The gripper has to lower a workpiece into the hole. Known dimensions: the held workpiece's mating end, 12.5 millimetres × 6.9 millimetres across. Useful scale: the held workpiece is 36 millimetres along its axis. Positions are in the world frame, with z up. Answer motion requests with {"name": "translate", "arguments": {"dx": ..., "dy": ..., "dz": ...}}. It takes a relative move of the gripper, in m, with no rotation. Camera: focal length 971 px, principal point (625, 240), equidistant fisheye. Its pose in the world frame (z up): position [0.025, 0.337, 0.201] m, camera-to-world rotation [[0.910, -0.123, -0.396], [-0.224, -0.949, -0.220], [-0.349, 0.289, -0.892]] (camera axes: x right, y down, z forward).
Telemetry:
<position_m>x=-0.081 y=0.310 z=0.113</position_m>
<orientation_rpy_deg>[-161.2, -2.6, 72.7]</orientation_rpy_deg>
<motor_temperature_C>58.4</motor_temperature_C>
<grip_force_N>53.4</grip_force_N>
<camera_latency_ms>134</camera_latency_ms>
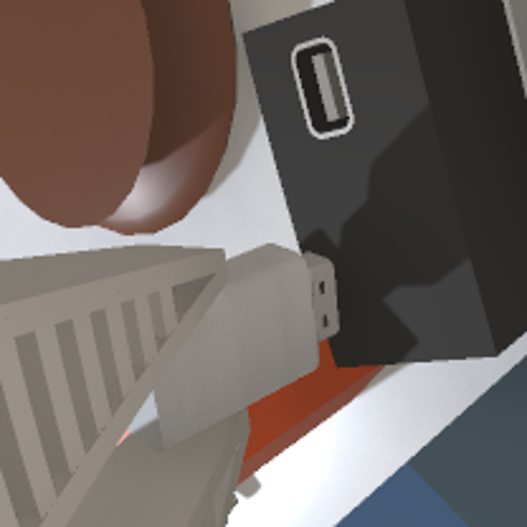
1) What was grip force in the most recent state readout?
53.4 N
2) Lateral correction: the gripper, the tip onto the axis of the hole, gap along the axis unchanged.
{"name": "translate", "arguments": {"dx": 0.008, "dy": 0.030, "dz": 0.000}}
